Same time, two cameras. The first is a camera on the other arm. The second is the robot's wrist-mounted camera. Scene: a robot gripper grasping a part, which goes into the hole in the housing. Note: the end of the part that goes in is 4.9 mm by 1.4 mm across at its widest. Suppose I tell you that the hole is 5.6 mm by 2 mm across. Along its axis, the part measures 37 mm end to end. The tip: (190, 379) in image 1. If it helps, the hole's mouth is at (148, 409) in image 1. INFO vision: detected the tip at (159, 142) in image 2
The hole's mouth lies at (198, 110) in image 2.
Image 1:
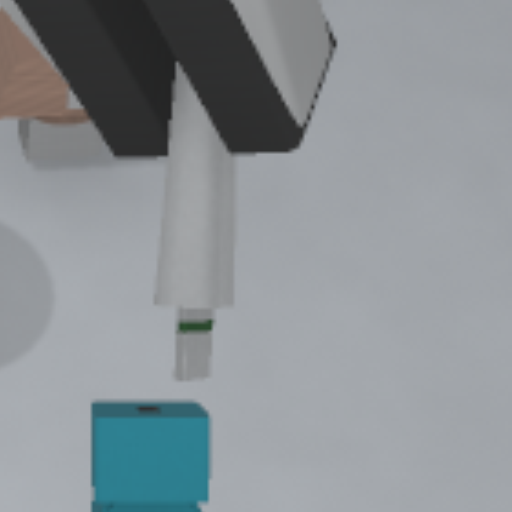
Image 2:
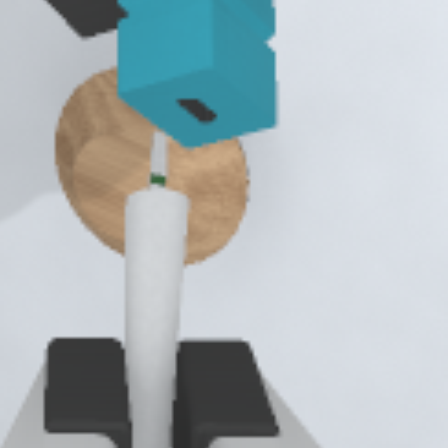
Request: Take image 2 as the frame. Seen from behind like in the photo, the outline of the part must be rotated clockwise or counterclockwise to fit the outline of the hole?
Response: counterclockwise
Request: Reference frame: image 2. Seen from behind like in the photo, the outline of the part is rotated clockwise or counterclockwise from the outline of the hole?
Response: clockwise
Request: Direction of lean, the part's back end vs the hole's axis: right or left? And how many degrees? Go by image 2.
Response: Left, 2°
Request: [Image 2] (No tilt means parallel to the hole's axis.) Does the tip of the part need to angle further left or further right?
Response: Further left
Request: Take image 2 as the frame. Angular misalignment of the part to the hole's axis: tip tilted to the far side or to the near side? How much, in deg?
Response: 0°
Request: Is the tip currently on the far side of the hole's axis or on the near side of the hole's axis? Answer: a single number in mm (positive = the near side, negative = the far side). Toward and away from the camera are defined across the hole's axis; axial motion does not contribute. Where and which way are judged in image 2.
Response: -0.8
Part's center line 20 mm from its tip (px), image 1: (202, 145)
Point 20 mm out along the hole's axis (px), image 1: (151, 179)
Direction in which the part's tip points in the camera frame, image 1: [-0.04, 0.98, 0.21]
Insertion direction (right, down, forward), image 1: [0.00, 0.98, 0.19]
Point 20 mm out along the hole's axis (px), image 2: (200, 316)
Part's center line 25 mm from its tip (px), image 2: (148, 403)
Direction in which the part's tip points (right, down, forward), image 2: [0.06, -0.96, 0.27]
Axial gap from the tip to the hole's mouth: 2.8 mm
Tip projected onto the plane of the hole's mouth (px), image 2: (159, 115)
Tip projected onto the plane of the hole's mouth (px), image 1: (189, 410)
